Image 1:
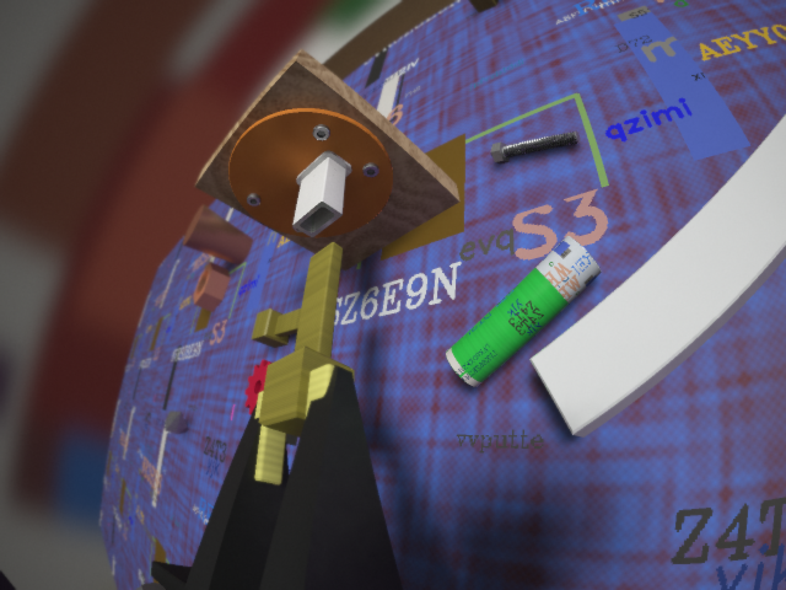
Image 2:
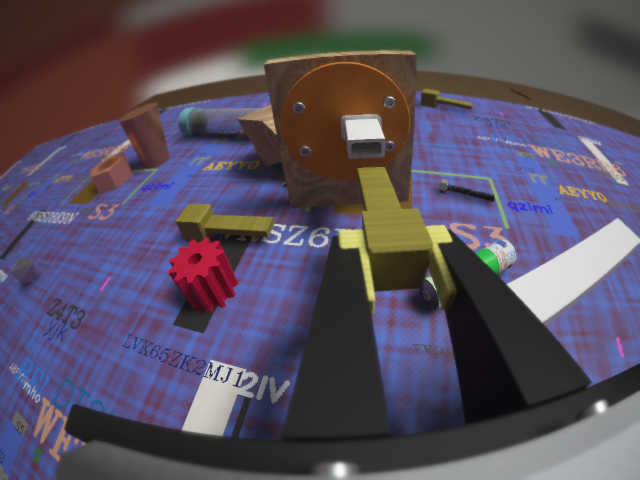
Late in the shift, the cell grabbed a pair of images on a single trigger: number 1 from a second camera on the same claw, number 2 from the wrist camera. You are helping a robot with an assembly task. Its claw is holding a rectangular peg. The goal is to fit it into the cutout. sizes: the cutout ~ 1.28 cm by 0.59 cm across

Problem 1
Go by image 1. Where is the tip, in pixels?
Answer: (326,253)
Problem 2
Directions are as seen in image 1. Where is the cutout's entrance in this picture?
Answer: (316,220)
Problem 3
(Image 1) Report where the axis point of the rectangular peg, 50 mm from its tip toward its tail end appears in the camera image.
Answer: (306,407)
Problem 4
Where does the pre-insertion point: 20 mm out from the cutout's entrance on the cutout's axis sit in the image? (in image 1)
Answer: (310,269)
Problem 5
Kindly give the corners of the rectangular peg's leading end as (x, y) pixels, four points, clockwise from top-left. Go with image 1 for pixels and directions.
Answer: (309,258), (333,241), (344,249), (320,265)
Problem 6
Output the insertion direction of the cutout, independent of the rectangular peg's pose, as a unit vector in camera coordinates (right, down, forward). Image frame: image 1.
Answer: [-0.03, -0.86, 0.52]
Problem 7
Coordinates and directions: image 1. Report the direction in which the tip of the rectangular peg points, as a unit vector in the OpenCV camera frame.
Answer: [0.00, -0.82, 0.58]
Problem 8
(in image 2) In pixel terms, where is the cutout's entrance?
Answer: (366,148)
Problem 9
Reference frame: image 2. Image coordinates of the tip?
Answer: (371,172)
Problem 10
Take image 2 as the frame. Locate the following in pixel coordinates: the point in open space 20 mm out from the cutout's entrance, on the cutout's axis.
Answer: (372,172)
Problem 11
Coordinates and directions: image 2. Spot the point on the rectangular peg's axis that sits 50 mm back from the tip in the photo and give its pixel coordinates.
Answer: (395,256)
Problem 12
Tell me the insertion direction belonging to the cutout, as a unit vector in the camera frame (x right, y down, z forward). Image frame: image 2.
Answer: [0.02, -0.71, 0.71]
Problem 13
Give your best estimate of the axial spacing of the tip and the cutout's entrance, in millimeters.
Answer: 11.7 mm
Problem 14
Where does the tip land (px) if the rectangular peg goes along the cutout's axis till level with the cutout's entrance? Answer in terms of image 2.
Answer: (367,158)
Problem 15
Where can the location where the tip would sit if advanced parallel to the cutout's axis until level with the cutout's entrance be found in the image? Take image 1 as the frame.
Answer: (329,226)
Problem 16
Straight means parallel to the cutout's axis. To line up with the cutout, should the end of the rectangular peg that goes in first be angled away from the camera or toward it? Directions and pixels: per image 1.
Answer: toward
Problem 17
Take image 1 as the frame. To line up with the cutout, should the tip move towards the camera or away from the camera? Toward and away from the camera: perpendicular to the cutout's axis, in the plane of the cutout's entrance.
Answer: Towards
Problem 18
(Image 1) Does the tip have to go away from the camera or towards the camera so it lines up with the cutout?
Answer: Towards
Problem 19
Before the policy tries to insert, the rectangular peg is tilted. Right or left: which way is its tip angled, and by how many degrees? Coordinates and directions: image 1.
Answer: Right, 2.9 degrees
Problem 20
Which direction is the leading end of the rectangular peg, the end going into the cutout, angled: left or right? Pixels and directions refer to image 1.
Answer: right
